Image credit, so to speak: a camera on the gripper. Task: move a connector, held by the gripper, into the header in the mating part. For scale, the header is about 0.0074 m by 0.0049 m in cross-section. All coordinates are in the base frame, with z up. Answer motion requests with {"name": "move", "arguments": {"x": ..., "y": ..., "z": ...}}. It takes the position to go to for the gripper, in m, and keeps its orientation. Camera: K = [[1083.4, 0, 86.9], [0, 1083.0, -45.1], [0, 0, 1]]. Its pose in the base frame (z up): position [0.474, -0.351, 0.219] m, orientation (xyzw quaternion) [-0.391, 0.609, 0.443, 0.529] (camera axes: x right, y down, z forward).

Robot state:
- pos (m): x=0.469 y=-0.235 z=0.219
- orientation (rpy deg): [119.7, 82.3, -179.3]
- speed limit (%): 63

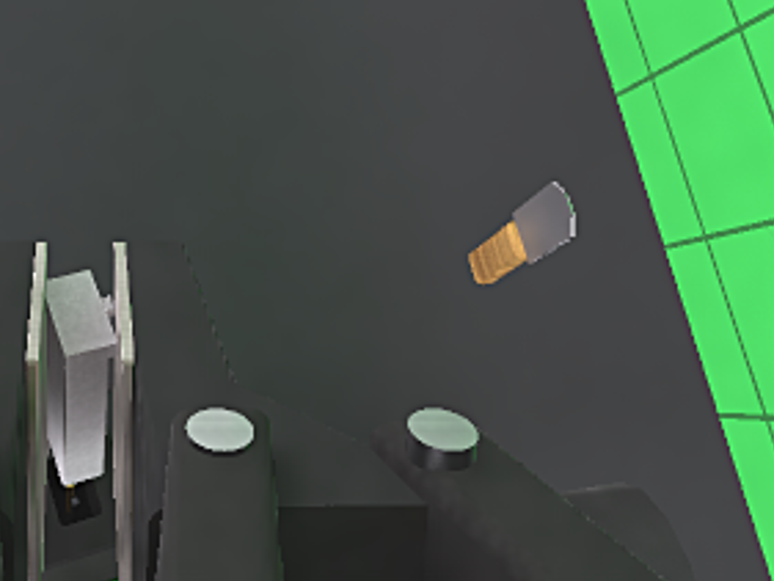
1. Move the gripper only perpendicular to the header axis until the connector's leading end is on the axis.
{"name": "move", "arguments": {"x": 0.469, "y": -0.235, "z": 0.219}}
